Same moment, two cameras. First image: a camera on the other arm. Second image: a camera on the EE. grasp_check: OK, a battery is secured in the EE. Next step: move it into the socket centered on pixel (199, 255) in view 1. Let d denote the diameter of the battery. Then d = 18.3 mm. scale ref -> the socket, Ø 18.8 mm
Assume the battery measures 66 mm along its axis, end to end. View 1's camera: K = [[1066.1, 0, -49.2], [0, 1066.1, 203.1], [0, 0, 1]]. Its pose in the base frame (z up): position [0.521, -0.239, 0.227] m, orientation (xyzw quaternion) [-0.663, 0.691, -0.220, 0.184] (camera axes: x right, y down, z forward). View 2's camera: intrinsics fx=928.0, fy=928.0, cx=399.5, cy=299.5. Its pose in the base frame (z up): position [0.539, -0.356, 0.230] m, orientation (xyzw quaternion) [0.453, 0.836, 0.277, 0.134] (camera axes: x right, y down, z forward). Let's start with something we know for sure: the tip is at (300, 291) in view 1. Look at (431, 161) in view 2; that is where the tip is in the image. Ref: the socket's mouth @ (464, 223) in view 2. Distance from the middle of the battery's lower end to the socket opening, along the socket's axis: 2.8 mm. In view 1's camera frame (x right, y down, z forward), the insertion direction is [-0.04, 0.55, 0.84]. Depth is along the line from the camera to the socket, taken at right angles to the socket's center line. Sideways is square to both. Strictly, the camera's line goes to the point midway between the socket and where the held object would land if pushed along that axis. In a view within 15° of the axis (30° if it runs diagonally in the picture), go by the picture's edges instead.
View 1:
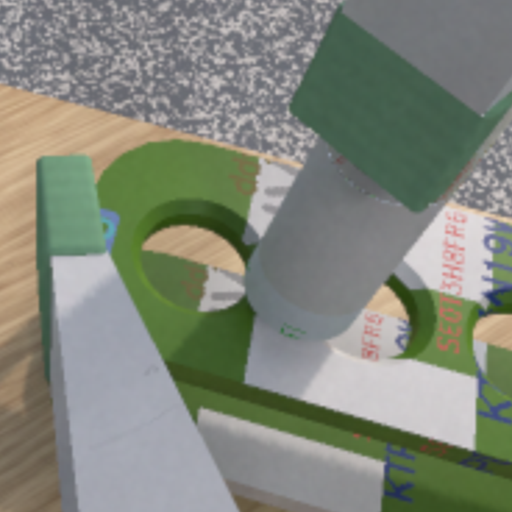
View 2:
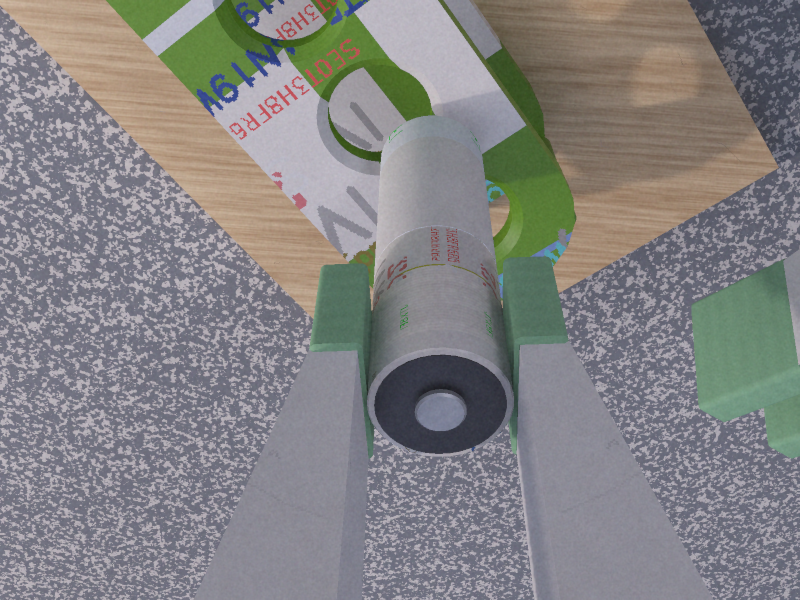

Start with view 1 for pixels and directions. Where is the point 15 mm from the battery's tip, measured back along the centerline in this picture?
(334, 240)

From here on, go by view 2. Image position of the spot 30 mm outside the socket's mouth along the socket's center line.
(479, 317)

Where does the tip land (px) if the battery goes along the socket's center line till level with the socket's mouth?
(430, 154)

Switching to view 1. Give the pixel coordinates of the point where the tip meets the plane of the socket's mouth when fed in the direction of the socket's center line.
(294, 299)

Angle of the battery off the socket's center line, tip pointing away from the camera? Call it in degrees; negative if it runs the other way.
-2

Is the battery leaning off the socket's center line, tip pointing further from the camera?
No

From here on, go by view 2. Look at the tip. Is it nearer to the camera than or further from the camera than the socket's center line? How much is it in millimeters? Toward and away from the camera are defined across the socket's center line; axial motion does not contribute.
15.8 mm nearer

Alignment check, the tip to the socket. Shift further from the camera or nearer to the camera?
Further
